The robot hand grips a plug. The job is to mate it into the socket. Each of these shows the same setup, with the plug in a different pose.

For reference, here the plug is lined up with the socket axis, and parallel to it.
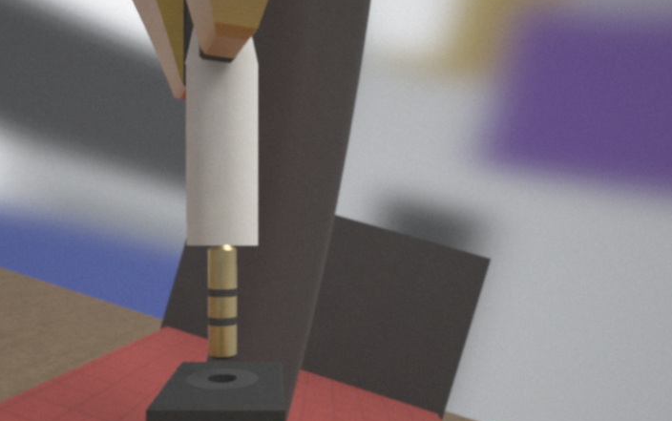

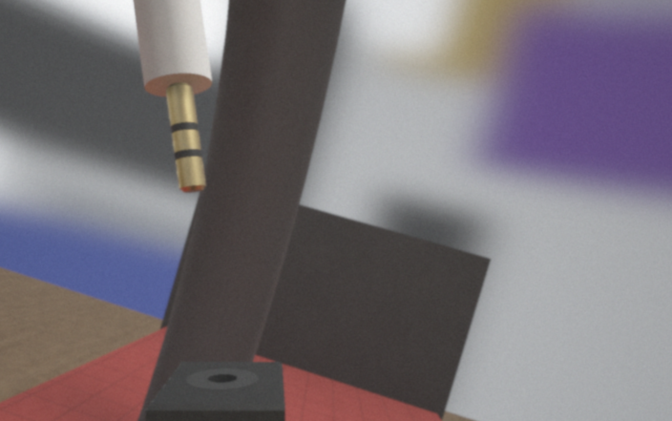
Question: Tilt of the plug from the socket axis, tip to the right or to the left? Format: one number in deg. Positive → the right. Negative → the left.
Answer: 8
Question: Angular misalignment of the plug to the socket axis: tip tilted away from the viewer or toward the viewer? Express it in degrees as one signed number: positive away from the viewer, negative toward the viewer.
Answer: -2
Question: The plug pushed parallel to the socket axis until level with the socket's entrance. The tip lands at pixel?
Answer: [193, 370]
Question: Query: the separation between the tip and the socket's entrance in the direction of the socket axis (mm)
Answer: 24 mm

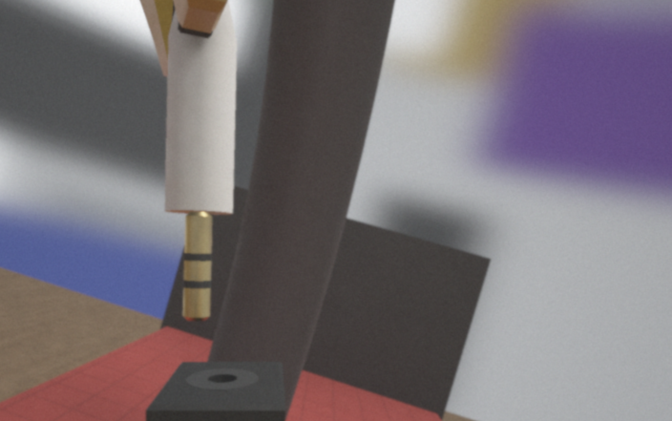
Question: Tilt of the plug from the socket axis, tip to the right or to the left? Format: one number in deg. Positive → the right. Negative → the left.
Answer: -1
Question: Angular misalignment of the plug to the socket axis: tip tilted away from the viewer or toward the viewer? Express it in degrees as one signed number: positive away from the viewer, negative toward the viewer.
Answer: 0
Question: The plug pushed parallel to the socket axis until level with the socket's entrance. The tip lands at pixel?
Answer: [196, 371]
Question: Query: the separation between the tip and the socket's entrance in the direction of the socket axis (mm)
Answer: 7 mm
